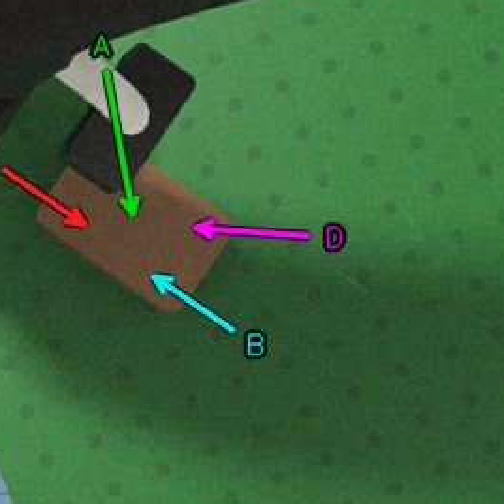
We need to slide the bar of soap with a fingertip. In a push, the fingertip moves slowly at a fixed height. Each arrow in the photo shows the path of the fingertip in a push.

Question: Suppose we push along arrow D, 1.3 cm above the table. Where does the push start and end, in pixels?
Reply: From (307, 235) to (195, 228)

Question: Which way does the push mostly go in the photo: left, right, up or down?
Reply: left

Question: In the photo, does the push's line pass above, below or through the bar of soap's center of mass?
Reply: Through it

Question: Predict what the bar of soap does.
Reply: It slides along with almost no turn.
